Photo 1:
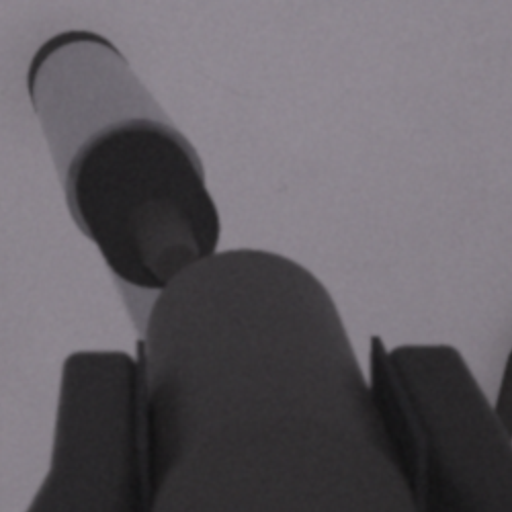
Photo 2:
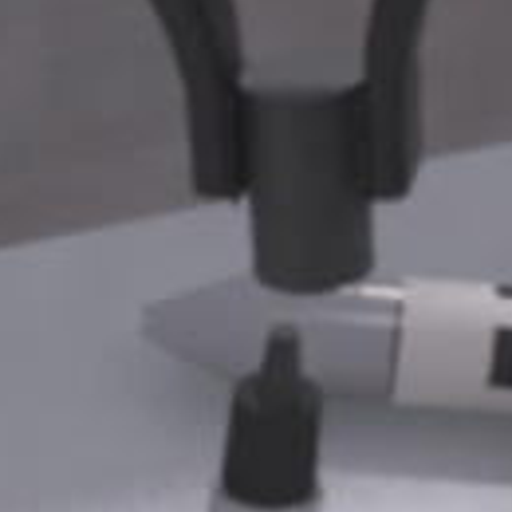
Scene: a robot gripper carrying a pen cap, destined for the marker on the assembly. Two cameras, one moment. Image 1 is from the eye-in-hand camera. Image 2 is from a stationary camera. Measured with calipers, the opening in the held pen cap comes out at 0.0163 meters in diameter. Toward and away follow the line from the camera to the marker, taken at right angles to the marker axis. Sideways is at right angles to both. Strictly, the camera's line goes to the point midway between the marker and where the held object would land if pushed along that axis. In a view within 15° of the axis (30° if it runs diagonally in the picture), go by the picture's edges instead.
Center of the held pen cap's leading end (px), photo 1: (243, 338)
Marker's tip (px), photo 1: (177, 265)
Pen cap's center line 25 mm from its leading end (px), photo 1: (273, 486)
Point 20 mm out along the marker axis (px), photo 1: (221, 345)
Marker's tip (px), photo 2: (285, 330)
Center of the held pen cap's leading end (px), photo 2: (314, 267)
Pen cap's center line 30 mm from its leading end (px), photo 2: (303, 80)
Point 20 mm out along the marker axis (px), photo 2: (298, 213)
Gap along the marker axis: 13 mm
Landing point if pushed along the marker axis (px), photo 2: (305, 342)
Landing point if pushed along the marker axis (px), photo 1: (213, 287)
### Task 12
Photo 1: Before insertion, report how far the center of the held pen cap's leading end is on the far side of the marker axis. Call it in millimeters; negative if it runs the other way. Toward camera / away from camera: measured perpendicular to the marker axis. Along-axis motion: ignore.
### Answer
4
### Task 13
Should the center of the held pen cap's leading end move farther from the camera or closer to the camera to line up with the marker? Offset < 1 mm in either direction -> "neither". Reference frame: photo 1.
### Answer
Closer
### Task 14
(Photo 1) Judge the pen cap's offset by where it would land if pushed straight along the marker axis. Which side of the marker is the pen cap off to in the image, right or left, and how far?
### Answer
Right, 2 mm
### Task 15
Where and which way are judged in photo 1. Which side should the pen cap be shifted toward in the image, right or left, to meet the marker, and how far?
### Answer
Left, 2 mm
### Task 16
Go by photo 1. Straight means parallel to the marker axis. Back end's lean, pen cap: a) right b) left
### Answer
b
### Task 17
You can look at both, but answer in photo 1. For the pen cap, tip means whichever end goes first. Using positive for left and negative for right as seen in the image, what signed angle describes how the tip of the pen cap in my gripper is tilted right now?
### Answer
-8.4°
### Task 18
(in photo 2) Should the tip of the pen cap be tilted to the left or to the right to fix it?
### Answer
The tip should be tilted to the left.
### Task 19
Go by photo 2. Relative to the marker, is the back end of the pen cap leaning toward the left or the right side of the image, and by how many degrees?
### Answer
Toward the left side, 8.9 degrees
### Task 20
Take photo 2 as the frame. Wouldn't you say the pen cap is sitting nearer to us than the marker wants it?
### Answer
Yes
